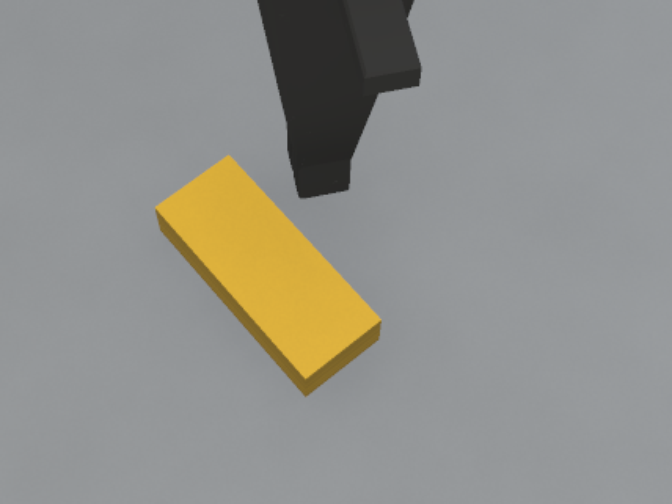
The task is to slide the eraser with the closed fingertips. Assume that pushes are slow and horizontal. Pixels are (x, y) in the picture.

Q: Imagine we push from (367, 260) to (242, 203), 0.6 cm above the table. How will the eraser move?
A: It slides, and turns counterclockwise by about 10° (seen from above).
